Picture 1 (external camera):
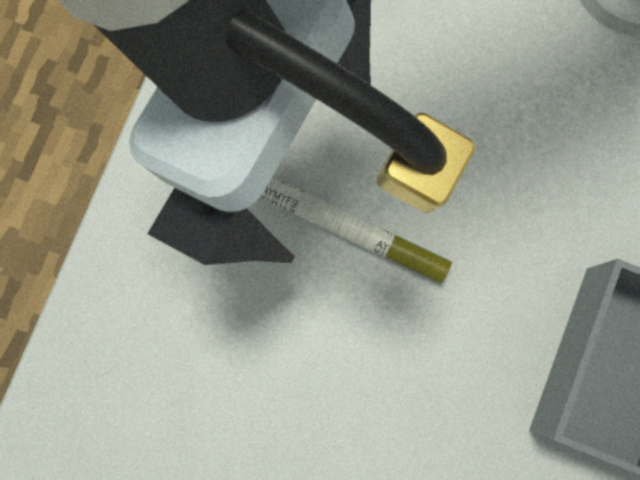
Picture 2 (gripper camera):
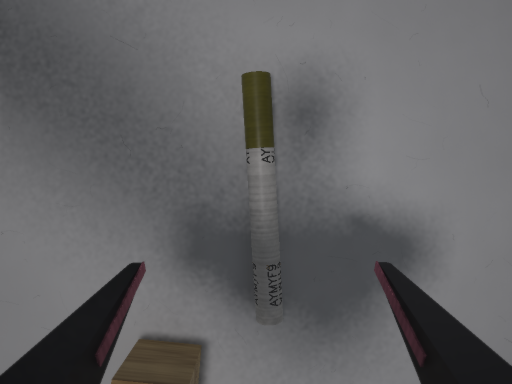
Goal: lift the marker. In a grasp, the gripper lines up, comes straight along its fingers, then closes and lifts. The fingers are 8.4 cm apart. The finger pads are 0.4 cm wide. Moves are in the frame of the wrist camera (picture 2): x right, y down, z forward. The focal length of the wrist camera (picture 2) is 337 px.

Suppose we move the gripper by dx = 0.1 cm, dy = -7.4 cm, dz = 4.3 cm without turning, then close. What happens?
The fingers miss it, and close on air.
